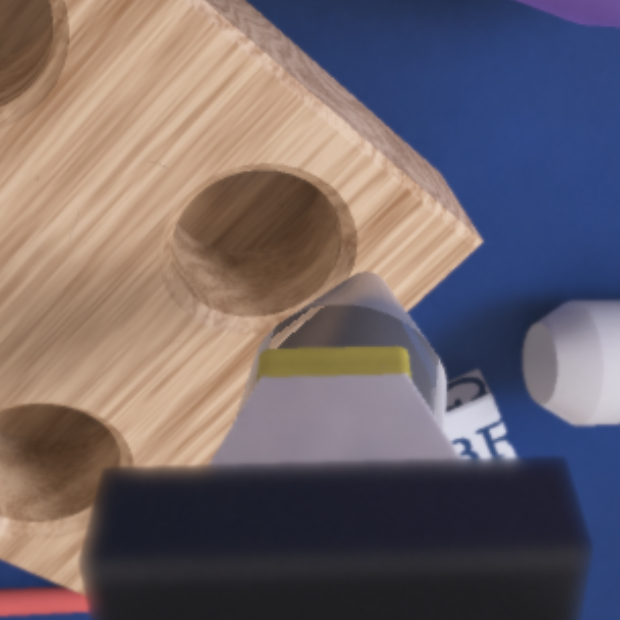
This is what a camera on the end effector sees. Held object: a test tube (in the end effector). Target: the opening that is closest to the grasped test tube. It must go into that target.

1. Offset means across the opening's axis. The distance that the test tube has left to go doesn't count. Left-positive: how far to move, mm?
13.0 mm

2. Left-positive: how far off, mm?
-13.0 mm

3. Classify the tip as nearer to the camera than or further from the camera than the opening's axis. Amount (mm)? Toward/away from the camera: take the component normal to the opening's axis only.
4.1 mm further

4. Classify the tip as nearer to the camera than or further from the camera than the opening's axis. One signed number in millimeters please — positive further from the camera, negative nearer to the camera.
4.1

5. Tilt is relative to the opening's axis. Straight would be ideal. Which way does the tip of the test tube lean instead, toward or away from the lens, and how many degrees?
Away from the lens, 5°

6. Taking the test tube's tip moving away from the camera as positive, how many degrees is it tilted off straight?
5°
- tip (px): (366, 289)
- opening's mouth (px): (259, 253)
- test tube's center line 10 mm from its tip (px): (358, 330)

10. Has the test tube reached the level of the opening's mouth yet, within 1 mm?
no
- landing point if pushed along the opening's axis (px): (349, 248)
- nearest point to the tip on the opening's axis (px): (270, 296)
